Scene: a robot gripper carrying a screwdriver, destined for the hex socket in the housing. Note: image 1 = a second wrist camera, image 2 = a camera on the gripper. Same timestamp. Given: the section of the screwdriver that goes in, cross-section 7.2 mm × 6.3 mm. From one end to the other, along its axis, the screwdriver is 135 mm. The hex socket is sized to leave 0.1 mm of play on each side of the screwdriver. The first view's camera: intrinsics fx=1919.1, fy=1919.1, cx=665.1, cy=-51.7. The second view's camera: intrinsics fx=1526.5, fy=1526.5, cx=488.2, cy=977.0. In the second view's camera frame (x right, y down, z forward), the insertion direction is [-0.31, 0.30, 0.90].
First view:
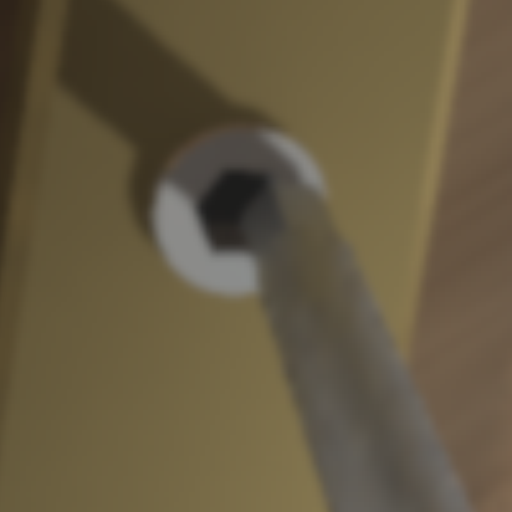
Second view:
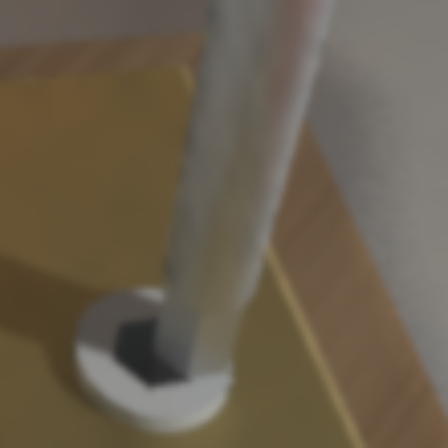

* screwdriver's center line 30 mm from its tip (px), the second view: (252,84)
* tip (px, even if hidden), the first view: (285,220)
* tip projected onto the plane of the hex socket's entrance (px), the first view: (284,218)
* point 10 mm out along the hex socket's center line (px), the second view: (169,266)
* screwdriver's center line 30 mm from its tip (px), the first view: (354,397)
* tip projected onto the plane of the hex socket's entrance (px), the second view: (192,349)
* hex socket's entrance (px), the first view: (242,212)
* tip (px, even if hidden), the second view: (193,345)
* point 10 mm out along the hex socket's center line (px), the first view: (268,250)
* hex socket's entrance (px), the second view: (154,352)
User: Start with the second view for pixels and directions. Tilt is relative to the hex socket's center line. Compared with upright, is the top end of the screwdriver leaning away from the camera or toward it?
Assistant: toward
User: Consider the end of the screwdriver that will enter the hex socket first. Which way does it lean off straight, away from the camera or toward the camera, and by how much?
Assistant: Away from the camera, 6°
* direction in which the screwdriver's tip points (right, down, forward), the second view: [-0.31, 0.19, 0.93]
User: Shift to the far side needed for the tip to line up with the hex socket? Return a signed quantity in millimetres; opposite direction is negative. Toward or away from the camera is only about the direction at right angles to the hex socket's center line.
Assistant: -1.4
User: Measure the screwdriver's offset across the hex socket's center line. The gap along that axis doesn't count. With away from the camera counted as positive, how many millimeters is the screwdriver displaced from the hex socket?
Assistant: 1.4 mm
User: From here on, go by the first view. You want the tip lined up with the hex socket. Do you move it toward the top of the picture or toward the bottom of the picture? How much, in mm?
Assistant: up, 0.9 mm
